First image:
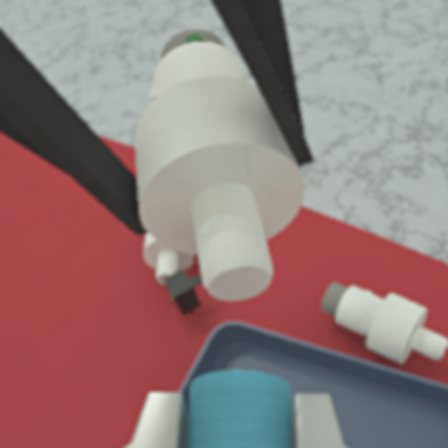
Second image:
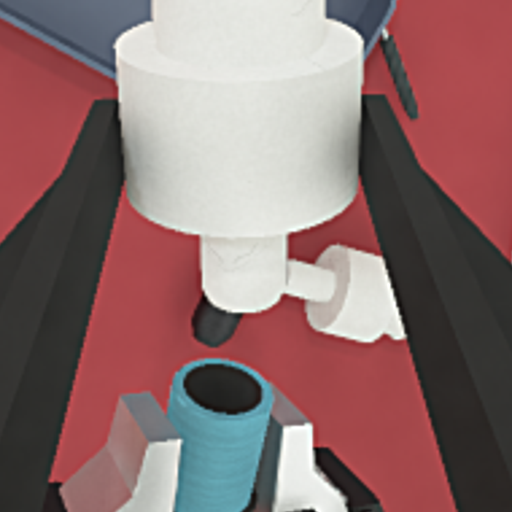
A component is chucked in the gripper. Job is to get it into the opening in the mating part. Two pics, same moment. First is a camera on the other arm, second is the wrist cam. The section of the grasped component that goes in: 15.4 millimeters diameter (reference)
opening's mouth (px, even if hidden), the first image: (240, 386)
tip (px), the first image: (239, 284)
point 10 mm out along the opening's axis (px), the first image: (241, 340)
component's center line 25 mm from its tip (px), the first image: (221, 198)
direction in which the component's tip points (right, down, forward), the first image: [0.20, 0.85, -0.49]
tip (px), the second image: (244, 292)
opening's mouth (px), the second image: (223, 388)
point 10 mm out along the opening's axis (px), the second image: (232, 344)
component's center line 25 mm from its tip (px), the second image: (241, 168)
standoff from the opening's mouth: 22.5 mm
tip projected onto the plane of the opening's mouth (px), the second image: (222, 393)
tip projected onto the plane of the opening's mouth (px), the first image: (237, 384)

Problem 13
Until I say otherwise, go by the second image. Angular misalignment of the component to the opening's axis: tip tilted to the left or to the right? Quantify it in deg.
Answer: 11° right

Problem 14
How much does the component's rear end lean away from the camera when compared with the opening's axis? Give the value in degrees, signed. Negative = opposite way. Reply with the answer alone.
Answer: -4

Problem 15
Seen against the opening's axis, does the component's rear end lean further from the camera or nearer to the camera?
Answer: nearer

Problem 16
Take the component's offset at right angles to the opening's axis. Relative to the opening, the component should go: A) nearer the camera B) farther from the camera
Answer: B

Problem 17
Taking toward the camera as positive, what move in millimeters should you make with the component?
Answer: -1.6 mm

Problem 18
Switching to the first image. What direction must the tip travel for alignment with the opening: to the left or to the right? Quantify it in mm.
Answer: 0.7 mm right

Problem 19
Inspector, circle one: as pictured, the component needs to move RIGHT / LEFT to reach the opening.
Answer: Right
